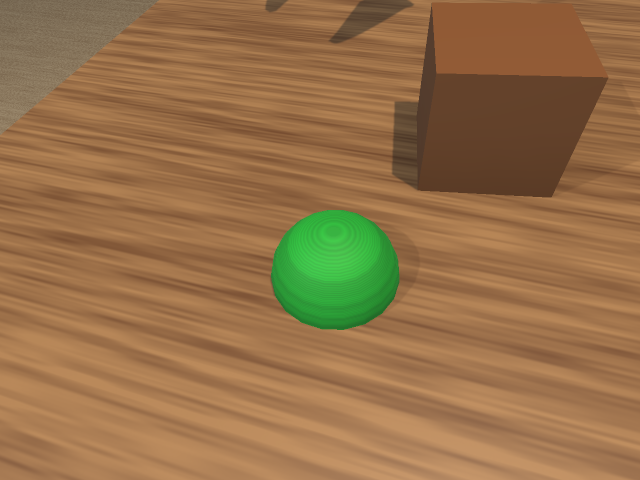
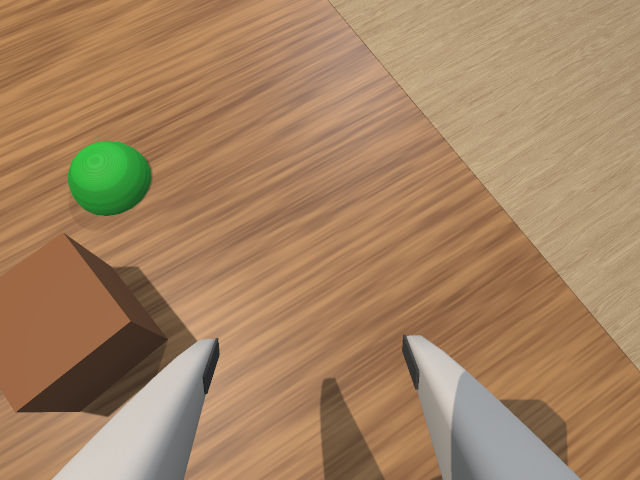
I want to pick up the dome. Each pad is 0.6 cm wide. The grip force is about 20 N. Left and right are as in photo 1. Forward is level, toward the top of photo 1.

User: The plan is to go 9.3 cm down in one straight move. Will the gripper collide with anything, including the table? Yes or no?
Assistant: No
